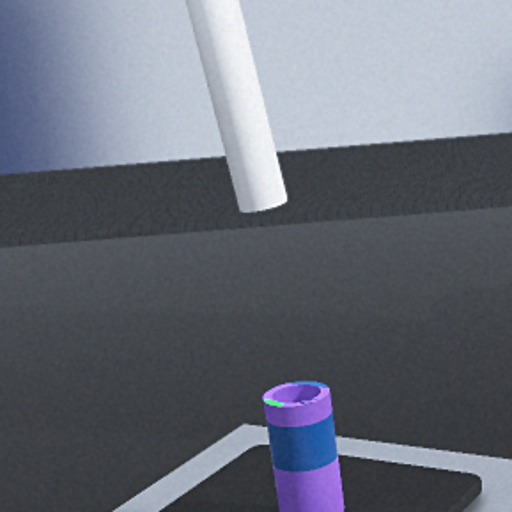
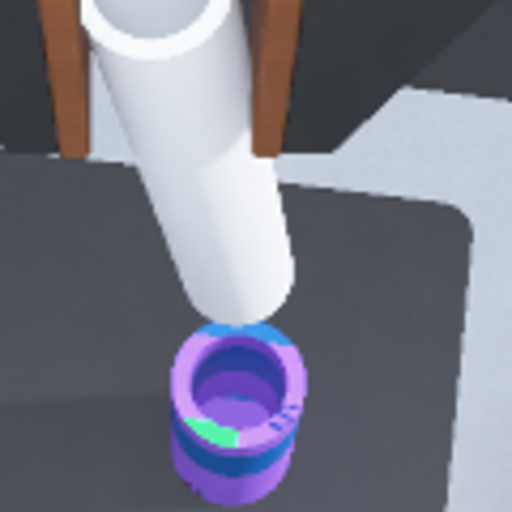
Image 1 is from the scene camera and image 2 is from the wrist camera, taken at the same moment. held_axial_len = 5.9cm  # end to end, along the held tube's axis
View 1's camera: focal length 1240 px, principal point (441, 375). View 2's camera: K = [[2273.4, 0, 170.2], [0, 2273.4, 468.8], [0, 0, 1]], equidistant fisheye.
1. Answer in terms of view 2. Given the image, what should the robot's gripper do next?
Tilt the held tube's top 6.0° right and 2.1° up in the image, pivoting on its lower end. Move the held tube 1.1 mm right. Then slide it straight in.
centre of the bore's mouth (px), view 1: (296, 393)
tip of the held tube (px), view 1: (263, 205)
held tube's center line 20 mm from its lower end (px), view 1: (234, 90)
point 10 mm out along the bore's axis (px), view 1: (289, 342)
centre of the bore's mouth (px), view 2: (238, 382)
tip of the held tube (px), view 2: (237, 272)
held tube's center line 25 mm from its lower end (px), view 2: (209, 174)
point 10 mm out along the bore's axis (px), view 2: (242, 353)
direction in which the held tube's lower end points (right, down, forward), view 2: [0.10, 0.18, 0.98]
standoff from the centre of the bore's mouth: 35.7 mm
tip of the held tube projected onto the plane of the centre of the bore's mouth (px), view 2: (226, 386)
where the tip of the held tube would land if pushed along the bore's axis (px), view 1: (289, 394)
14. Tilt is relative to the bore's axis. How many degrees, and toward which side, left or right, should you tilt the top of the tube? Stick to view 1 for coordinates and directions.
6.2 degrees, right
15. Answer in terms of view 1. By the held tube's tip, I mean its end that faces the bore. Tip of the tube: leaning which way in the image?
Right
